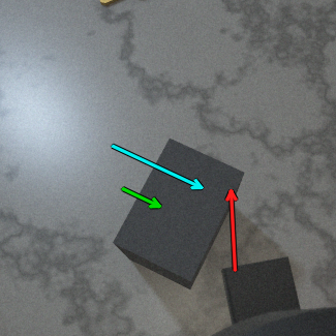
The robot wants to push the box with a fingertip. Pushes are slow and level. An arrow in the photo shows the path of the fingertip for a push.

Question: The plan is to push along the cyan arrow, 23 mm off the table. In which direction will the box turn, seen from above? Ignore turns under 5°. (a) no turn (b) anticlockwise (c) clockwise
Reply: c
